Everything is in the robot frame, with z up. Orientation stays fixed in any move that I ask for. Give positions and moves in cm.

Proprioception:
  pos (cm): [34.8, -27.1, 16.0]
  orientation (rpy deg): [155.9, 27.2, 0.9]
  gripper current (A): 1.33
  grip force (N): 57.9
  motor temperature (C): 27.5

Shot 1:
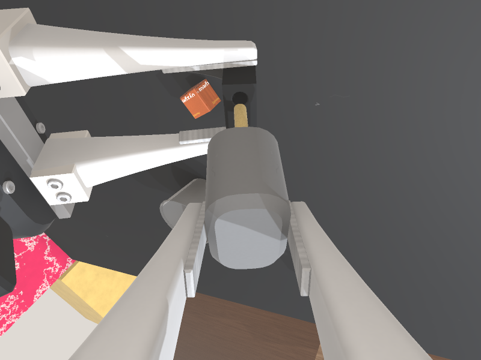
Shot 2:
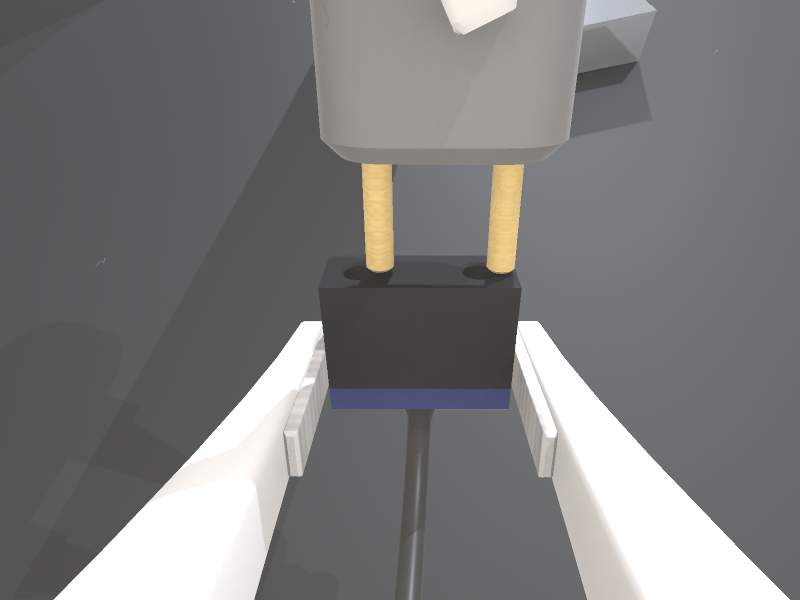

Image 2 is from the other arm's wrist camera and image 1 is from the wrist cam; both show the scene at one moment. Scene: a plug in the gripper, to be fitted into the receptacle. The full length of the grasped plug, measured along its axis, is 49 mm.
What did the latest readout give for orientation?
[155.9, 27.2, 0.9]
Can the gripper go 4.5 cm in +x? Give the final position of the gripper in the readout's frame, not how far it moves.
[39.3, -27.1, 16.0]
